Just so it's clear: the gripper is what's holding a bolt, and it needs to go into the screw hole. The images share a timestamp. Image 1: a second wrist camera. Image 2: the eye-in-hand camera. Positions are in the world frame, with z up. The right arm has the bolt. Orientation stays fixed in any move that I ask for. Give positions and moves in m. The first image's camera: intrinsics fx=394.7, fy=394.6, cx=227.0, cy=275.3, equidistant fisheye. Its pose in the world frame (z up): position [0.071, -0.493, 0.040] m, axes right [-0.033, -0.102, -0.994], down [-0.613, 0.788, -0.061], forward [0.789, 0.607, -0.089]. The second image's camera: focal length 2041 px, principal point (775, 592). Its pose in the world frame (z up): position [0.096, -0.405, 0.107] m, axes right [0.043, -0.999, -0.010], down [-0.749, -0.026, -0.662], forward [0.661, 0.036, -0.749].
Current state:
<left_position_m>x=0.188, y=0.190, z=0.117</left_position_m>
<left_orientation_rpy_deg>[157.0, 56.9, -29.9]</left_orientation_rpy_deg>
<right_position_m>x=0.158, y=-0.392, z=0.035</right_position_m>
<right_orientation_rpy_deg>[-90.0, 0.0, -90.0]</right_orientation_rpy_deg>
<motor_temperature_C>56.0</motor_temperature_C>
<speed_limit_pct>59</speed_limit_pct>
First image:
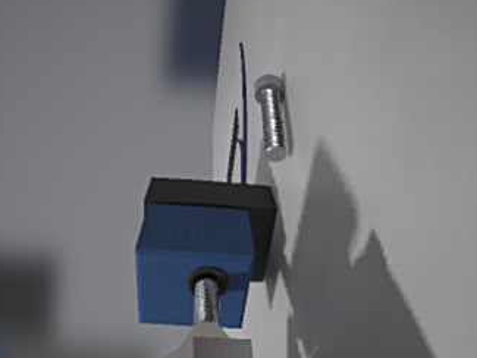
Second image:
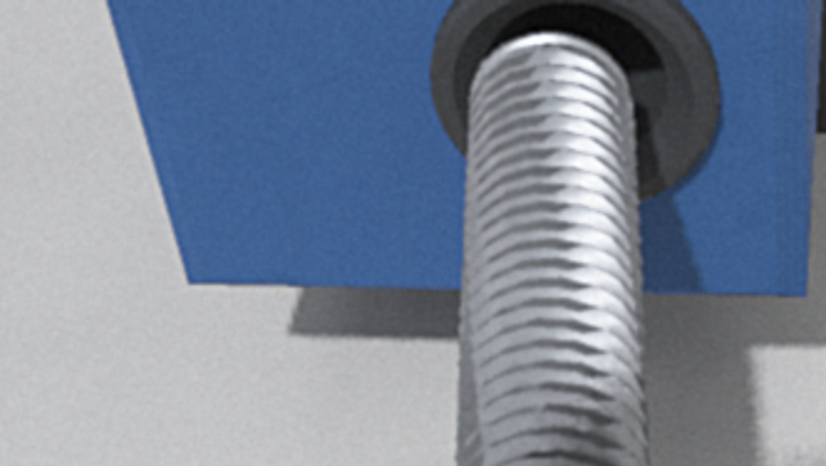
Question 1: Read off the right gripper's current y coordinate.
-0.392 m

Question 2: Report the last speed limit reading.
59%

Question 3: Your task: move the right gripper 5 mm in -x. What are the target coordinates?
x=0.153, y=-0.392, z=0.035
